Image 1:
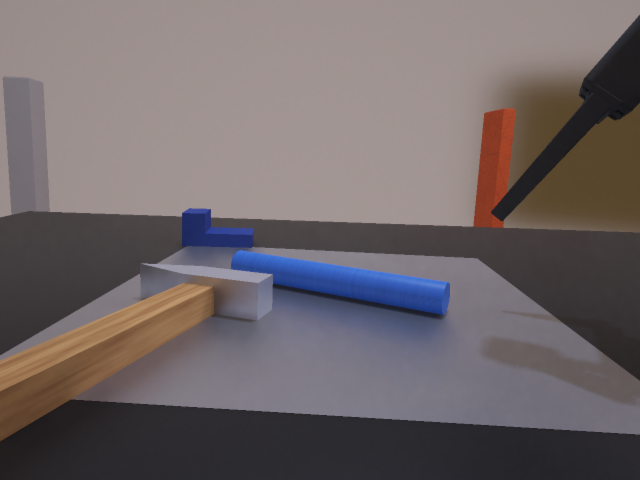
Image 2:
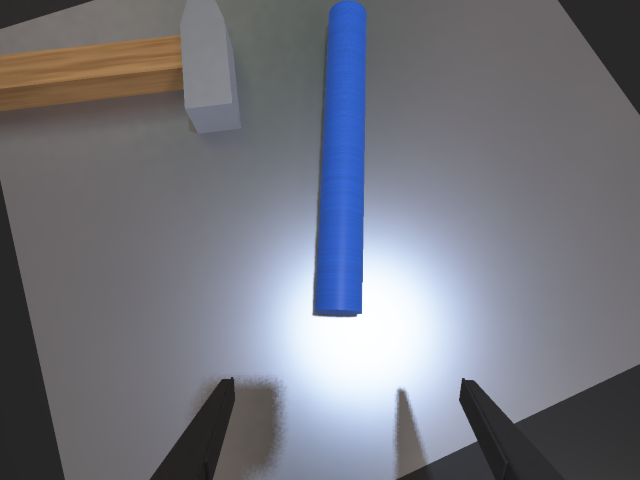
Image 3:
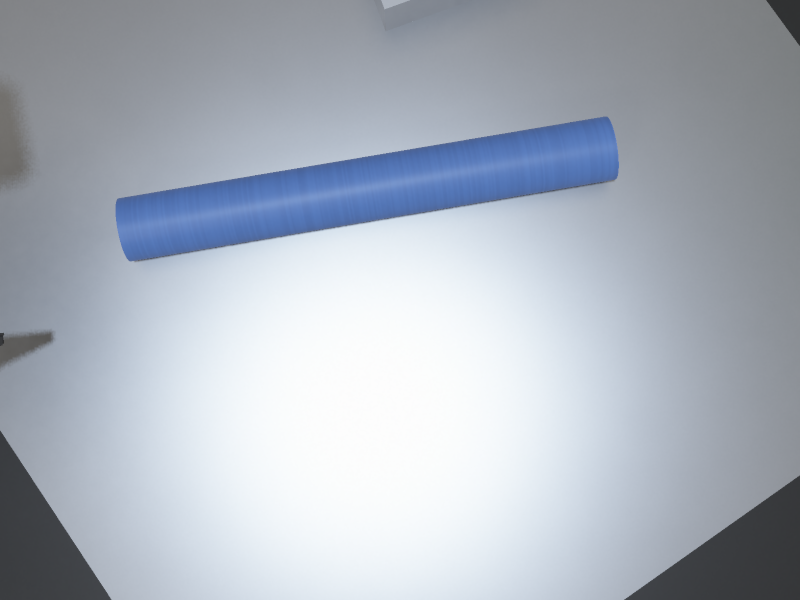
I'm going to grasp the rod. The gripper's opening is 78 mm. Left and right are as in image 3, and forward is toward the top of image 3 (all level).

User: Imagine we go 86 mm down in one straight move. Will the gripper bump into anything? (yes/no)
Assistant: yes
